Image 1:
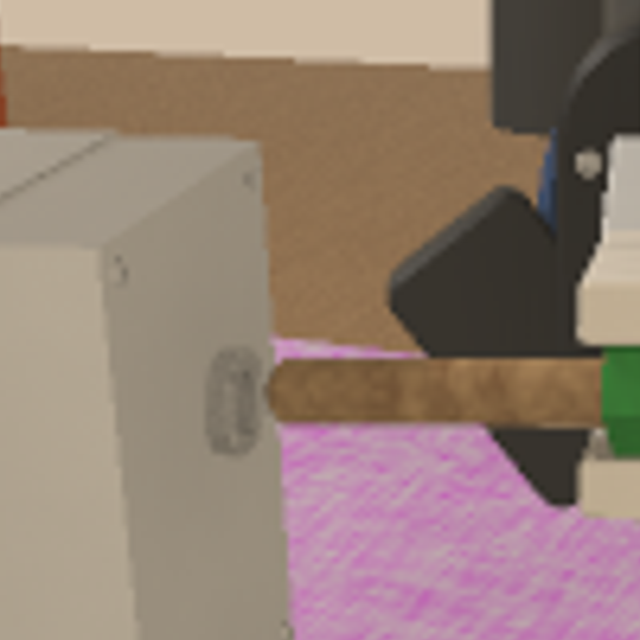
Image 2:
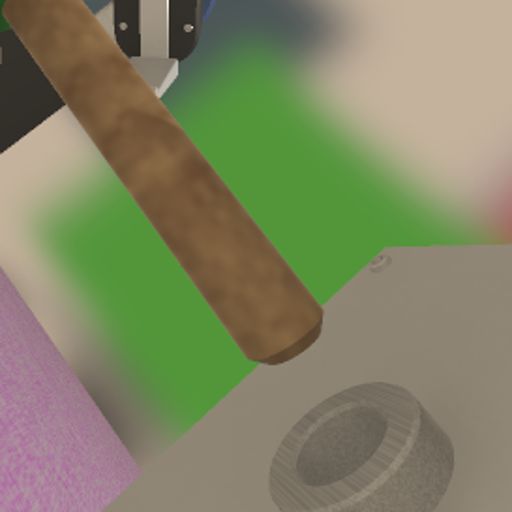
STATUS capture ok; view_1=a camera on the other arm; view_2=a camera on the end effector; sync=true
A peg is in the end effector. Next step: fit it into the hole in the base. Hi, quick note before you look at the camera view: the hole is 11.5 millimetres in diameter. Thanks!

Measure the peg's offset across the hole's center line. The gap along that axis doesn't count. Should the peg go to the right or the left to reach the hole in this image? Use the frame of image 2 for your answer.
The left
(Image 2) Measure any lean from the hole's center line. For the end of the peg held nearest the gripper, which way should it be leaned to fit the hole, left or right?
left
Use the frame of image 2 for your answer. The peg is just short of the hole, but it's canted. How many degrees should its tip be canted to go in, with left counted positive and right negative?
-4°
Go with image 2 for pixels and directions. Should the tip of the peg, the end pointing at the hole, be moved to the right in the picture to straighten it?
Yes
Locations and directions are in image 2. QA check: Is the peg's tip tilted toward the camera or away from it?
The tip is tilted 4° toward the camera.
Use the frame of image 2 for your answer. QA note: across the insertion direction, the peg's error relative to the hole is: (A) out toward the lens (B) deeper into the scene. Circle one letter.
B
